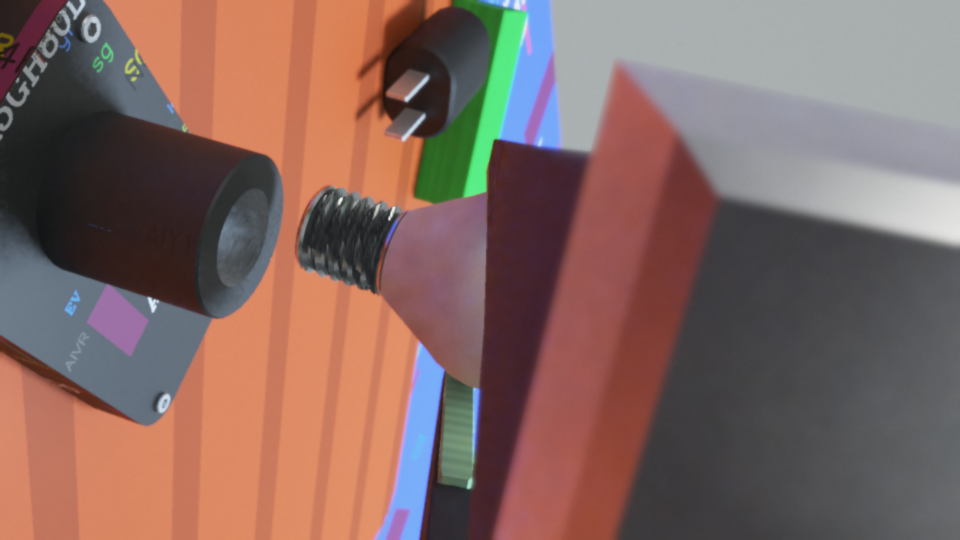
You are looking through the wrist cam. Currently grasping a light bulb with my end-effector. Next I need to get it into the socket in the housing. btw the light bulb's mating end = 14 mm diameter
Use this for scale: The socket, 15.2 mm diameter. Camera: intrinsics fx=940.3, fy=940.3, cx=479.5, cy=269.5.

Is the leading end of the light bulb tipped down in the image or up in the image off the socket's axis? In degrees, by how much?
2° up

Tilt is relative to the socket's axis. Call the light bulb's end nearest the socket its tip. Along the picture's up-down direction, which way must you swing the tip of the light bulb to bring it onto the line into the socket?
Downward

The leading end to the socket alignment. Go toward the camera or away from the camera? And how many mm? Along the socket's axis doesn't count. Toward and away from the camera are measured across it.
3.4 mm toward

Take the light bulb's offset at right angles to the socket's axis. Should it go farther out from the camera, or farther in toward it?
Farther in toward the camera, 3.4 mm.

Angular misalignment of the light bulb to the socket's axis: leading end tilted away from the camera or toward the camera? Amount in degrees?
0°
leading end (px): (315, 226)
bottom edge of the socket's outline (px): (229, 286)
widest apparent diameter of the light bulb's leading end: 89 px
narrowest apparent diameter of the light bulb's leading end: 33 px
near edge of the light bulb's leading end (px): (299, 221)
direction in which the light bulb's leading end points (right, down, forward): [-0.93, -0.30, 0.19]
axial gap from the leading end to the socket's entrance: 9.0 mm
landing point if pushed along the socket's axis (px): (262, 210)
